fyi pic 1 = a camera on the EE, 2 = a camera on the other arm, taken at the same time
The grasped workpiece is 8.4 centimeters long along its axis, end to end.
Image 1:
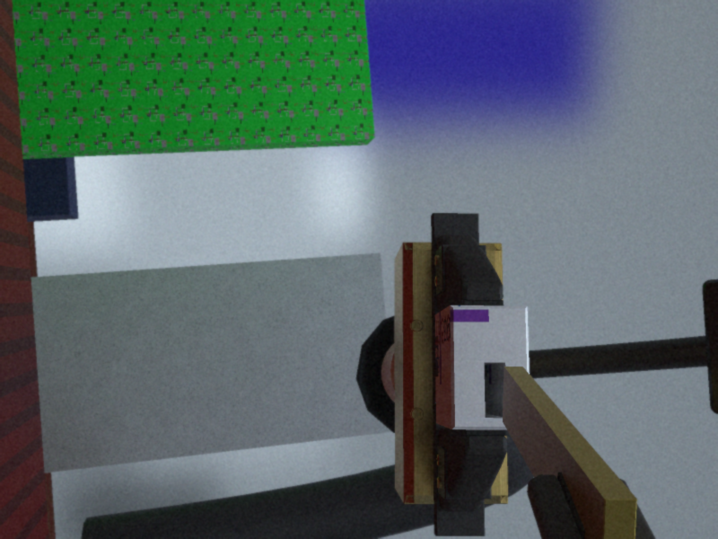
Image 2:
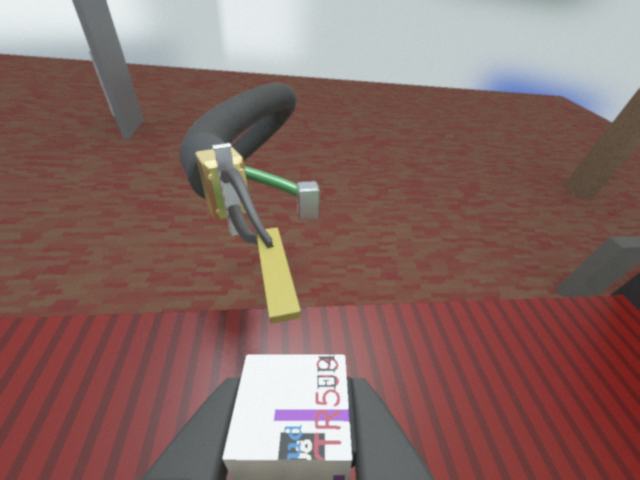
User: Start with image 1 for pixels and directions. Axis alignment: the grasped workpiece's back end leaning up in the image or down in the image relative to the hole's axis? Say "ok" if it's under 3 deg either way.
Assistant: Down
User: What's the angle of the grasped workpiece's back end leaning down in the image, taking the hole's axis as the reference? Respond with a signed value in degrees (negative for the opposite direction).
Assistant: 14.9
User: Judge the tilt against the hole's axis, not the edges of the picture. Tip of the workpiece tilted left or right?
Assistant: Right
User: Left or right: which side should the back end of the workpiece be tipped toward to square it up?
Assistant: Right
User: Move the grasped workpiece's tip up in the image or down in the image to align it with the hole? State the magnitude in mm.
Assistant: 0.7 mm up
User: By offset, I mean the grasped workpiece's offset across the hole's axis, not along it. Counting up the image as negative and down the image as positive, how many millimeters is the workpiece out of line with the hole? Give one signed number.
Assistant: +0.7 mm
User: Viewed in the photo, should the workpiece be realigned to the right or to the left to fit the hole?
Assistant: Right
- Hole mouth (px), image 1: (495, 390)
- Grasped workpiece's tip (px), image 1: (512, 394)
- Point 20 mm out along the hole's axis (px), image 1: (511, 390)
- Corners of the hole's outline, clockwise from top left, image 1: (484, 362), (505, 362), (506, 417), (485, 417)
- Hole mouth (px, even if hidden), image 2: (280, 369)
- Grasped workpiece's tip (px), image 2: (285, 317)
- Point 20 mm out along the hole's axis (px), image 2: (285, 329)
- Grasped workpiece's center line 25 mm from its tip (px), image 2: (278, 284)
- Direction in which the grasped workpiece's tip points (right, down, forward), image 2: [0.25, 0.52, -0.82]
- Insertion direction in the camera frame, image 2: [-0.01, 0.58, -0.81]
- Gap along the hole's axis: 28.0 mm
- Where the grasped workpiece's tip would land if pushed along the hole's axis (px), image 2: (278, 371)
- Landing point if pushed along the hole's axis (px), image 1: (490, 392)
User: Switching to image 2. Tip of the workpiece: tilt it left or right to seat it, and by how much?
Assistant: Left by 14.3°
